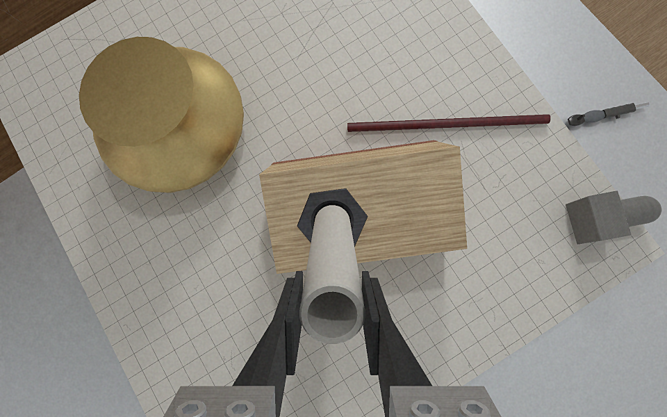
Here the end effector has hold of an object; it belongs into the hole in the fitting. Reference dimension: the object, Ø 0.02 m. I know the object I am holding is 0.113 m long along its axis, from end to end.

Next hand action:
It's lined up and straight, so push it straight in.
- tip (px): (332, 222)
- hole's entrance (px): (332, 221)
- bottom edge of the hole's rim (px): (332, 239)
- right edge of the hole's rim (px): (351, 221)
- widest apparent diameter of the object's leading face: 35 px
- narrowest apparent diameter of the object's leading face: 34 px
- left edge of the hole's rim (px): (313, 221)
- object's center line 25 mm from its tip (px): (332, 234)
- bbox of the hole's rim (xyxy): [313, 203, 351, 239]
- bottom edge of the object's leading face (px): (332, 239)
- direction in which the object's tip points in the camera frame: [0.00, -0.21, 0.98]
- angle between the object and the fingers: 0.0°
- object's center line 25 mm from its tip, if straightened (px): (332, 234)
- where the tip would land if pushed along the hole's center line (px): (332, 221)
